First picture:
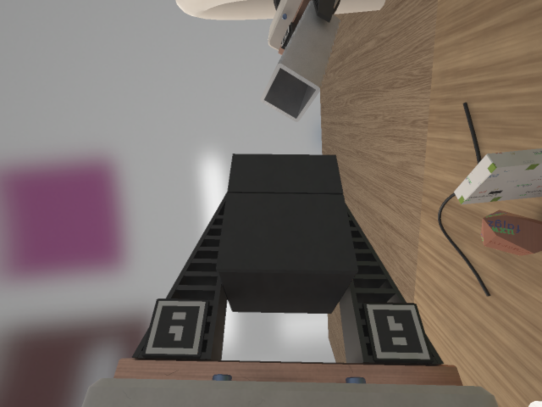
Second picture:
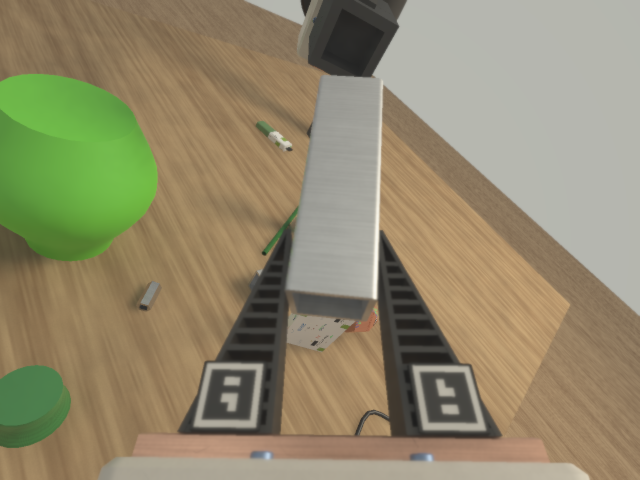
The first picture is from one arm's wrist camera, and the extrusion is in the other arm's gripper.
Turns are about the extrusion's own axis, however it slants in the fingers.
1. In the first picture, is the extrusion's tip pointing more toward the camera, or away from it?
toward
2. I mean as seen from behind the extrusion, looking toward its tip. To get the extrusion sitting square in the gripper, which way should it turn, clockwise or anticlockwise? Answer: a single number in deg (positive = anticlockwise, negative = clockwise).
-1
